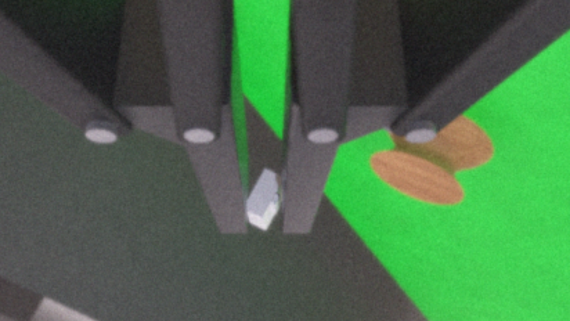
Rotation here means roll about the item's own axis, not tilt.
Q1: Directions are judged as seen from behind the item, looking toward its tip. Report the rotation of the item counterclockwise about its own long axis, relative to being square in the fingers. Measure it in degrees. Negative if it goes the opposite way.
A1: -27.8

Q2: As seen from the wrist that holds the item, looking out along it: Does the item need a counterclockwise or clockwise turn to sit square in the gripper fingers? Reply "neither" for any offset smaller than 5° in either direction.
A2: counterclockwise
